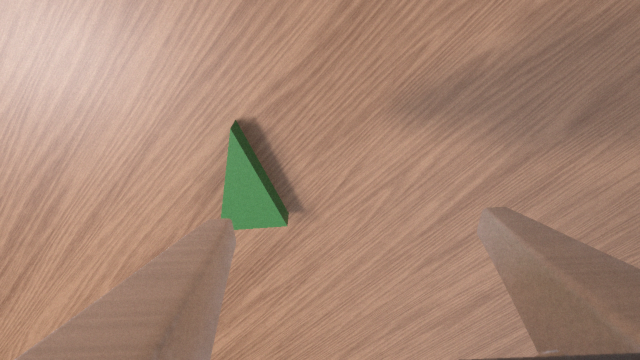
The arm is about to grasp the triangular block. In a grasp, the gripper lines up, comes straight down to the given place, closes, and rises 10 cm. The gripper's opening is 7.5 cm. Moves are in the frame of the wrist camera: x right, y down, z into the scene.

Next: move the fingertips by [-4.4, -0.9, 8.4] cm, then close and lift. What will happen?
It's held firmly, and lifts cleanly.

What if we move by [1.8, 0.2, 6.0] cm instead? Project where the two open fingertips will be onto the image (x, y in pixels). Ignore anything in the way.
[303, 215] and [456, 208]

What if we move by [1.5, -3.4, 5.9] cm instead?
[297, 141] and [451, 135]

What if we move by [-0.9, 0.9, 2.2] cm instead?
[226, 244] and [426, 236]
